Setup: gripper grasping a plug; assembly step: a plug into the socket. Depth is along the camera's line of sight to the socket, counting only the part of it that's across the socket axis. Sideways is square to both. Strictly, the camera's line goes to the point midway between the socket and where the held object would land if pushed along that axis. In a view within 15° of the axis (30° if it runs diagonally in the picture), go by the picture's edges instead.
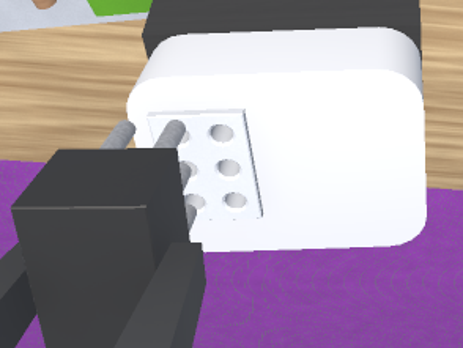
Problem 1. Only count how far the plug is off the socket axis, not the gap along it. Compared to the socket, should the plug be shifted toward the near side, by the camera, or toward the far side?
Toward the far side, 11 mm.

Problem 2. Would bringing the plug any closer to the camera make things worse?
Yes

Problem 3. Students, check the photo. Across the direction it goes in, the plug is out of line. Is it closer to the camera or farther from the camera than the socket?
Closer

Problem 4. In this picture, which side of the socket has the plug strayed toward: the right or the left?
It has strayed toward the left.

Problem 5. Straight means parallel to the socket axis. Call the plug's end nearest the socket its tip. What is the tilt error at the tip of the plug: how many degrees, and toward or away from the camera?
8° away from the camera

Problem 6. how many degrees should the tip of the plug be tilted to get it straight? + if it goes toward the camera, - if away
+8°

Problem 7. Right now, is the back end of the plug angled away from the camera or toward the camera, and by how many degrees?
Toward the camera, 8 degrees

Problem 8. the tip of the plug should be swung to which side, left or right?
left

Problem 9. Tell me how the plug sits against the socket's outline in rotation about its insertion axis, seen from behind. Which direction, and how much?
Clockwise, 2 degrees

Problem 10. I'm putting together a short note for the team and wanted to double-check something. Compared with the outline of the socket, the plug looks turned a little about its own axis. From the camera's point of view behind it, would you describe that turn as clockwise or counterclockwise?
Clockwise
